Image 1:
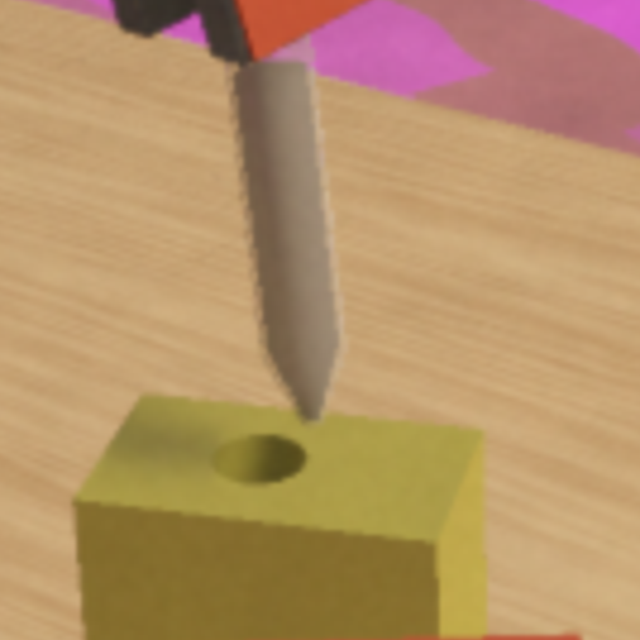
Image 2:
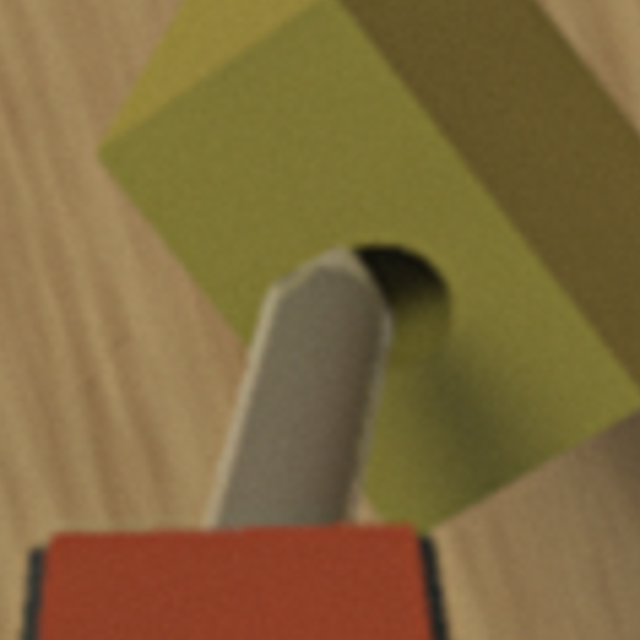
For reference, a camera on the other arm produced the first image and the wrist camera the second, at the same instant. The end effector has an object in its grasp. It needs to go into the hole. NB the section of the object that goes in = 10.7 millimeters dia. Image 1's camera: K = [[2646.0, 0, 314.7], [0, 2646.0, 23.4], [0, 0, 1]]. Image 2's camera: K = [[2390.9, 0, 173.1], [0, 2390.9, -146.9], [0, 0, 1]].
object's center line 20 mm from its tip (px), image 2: [310, 394]
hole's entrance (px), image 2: [385, 305]
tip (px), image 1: [312, 422]
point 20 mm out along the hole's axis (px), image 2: [360, 412]
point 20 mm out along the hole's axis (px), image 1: [252, 320]
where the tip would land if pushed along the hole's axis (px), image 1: [314, 474]
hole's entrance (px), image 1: [259, 459]
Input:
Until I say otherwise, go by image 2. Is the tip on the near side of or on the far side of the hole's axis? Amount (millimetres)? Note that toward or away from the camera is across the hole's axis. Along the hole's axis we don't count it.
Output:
7 mm to the near side
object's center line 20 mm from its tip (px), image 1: [294, 274]
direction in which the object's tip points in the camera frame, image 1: [0.11, 0.96, 0.27]
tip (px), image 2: [341, 261]
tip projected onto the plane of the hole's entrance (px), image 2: [351, 226]
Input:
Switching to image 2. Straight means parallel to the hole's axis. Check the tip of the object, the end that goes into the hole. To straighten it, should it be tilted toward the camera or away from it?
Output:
Away from it
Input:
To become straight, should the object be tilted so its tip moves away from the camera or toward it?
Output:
It should be tilted so its tip moves away from the camera.
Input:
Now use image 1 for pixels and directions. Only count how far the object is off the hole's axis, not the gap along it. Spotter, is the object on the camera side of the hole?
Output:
Yes
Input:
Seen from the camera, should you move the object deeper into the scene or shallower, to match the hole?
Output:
Deeper
